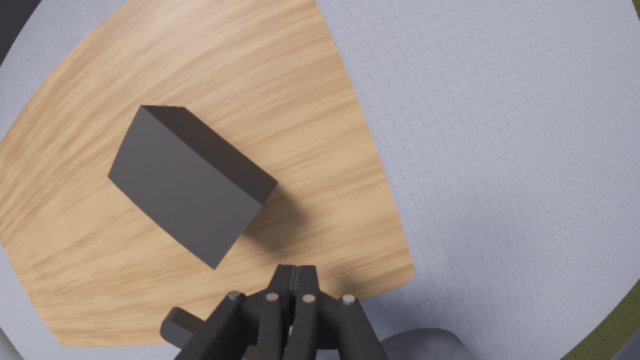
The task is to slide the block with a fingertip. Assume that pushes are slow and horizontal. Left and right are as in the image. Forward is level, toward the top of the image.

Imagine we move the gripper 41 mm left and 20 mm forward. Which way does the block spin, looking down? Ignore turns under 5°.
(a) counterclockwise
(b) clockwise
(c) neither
b

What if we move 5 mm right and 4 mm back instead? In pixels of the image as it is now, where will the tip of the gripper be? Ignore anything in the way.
[308, 290]

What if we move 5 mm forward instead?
[296, 275]

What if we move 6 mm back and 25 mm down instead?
[300, 268]

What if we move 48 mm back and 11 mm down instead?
[301, 334]

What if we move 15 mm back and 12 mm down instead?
[299, 293]

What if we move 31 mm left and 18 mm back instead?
[242, 307]
